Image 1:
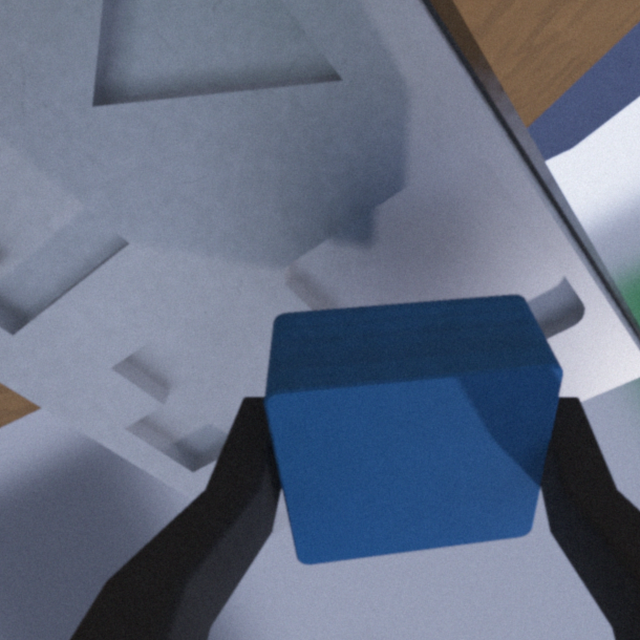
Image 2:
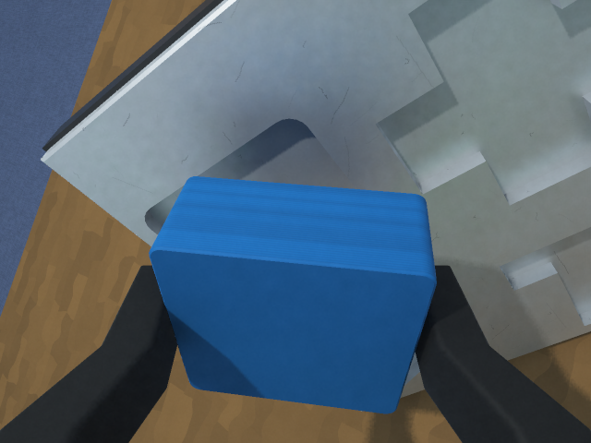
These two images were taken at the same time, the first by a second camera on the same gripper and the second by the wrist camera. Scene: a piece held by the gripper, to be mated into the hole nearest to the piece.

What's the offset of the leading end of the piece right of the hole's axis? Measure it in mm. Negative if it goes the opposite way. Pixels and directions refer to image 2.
9.0

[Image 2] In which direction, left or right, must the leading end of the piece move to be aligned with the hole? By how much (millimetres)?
9.0 mm left

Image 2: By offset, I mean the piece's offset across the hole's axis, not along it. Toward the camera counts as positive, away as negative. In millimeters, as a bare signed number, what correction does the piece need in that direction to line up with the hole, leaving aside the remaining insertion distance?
-11.3

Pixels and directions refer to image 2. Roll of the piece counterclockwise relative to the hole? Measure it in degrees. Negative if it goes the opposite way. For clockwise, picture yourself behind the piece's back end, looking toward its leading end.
-35.9

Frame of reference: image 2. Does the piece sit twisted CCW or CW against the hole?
It sits twisted 35.9° CW.

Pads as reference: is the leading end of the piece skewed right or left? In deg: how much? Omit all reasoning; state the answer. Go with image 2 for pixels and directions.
7.7 degrees right

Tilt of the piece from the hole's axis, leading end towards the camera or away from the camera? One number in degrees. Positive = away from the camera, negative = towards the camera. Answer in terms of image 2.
-2.6

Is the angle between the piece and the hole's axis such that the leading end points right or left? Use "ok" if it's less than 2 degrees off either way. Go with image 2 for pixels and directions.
Right

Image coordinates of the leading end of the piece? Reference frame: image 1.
(403, 394)

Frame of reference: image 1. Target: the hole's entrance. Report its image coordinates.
(437, 296)

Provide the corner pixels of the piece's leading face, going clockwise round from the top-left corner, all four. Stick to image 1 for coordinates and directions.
(271, 312), (527, 291), (504, 457), (301, 480)

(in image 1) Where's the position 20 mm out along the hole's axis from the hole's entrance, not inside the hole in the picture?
(439, 343)

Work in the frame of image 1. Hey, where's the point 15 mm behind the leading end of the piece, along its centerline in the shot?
(411, 439)

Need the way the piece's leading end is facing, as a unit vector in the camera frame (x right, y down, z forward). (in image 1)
[-0.13, -0.55, 0.82]

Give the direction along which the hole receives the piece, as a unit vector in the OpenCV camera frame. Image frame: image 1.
[0.01, -0.59, 0.81]

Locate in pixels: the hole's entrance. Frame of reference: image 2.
(273, 233)

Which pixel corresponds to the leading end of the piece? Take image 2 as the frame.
(302, 266)

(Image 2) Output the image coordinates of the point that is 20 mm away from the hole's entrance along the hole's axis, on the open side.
(271, 275)

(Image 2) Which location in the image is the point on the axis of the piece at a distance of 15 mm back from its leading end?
(295, 309)

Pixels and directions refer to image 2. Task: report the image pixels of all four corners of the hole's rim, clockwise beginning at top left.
(136, 217), (294, 110), (402, 247), (259, 317)

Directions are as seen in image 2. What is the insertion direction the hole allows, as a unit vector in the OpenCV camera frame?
[-0.01, -0.64, 0.77]

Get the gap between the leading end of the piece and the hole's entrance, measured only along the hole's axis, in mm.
27.5

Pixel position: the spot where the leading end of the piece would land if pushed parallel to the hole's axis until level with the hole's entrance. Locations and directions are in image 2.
(300, 207)

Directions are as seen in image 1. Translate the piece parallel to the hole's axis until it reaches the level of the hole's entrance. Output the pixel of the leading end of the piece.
(405, 325)

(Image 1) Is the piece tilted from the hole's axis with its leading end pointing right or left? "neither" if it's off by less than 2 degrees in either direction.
Left

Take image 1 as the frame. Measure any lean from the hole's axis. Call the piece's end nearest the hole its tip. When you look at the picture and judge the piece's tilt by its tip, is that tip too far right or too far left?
The tip is too far left.

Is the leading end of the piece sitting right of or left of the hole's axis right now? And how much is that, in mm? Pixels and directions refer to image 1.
9.4 mm left

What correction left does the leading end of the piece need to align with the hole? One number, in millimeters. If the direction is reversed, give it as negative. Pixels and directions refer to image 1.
-9.4
